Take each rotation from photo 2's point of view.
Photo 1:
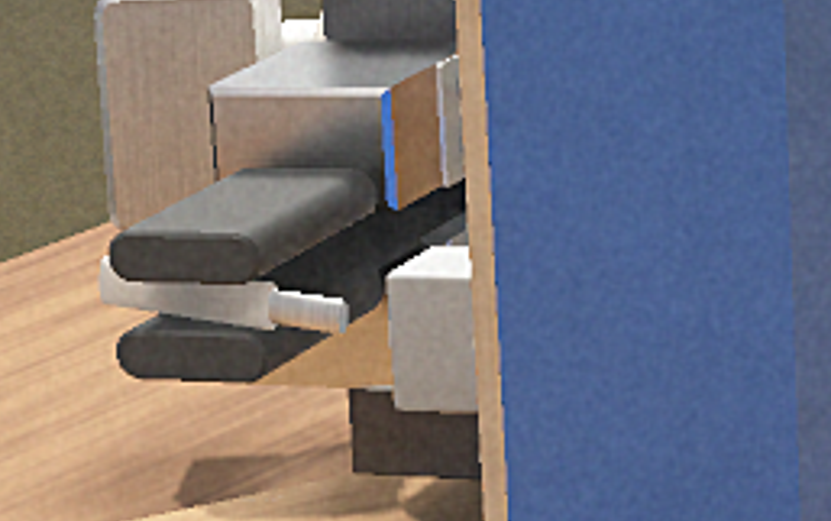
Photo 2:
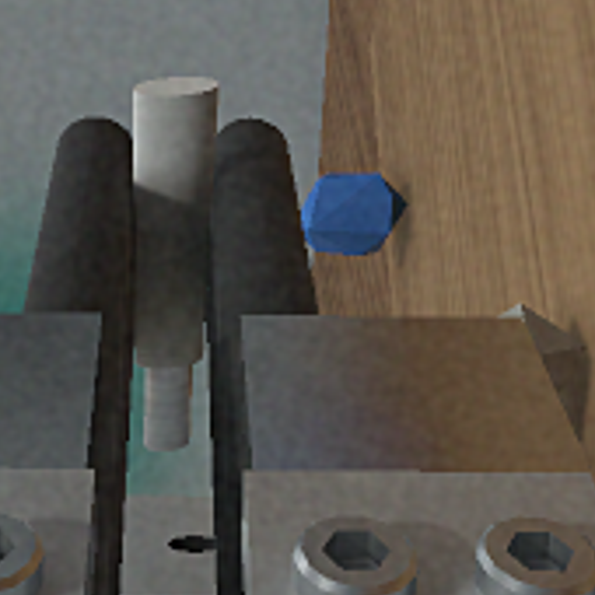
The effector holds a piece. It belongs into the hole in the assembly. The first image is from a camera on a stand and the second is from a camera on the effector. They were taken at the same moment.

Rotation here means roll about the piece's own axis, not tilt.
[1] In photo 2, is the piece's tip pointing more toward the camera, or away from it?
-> away
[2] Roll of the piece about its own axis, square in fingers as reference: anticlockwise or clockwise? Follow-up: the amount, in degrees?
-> 7° anticlockwise
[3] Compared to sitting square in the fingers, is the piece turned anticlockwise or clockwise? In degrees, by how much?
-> 7° anticlockwise
